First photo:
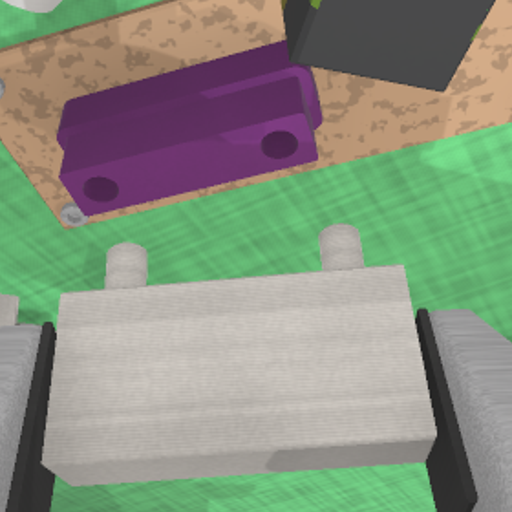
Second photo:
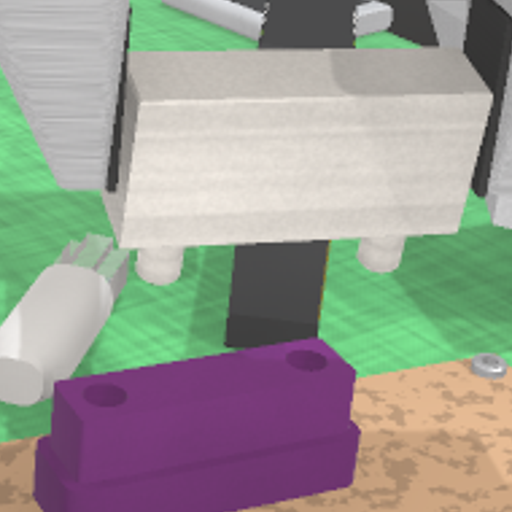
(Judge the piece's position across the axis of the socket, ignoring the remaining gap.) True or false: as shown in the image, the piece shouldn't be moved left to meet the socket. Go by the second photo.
False
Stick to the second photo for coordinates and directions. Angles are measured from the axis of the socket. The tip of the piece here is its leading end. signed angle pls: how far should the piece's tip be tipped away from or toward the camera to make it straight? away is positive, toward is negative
-11°
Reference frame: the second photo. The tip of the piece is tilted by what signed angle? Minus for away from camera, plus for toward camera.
-11°
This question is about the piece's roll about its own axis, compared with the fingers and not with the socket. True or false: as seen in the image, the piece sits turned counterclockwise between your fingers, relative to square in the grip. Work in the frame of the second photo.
True
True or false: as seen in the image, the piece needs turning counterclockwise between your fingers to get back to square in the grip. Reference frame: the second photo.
False
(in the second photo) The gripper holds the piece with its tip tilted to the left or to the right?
The tip is tilted to the left.
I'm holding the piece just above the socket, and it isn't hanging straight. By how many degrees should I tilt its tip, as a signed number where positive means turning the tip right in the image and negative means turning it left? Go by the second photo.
3°
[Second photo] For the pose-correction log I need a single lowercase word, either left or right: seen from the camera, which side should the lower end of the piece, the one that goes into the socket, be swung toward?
right
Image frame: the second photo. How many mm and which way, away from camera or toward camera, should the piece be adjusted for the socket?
2.5 mm toward the camera.
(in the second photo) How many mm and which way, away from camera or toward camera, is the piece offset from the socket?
2.5 mm away from the camera.
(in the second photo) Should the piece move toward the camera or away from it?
toward
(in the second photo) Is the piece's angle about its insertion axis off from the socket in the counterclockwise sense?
No.
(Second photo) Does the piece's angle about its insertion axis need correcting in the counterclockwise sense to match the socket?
Yes.
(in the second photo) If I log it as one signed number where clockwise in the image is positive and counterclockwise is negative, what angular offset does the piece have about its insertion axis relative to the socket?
11°
